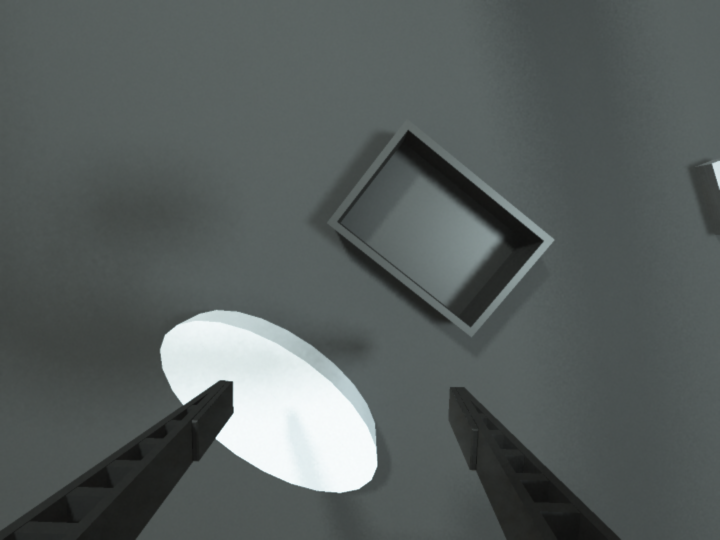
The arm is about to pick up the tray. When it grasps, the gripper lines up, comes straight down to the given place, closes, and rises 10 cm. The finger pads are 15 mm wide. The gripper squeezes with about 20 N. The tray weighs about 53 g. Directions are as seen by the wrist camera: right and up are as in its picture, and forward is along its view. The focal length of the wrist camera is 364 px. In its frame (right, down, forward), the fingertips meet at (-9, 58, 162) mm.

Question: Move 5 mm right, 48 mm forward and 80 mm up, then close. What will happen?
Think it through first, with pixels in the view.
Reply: Open fingertips: (272, 229) and (437, 233)
Their height above the table: 22 mm
Way in: clear.
The fingers overlap it by 9 mm from their tips.
Width at the pads: 22 mm
Once gripped, the pads press on it about 15° from head-on.
Weight: about 53 g
Center of mass: (433, 231), 53 mm horizontally from the middle of where it's gripped
The pads can hold that.
Answer: It's held firmly, and lifts cleanly.

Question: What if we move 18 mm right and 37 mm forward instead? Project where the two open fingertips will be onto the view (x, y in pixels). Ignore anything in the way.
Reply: (289, 373) and (464, 378)

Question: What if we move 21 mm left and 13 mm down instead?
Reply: (187, 426) and (401, 433)
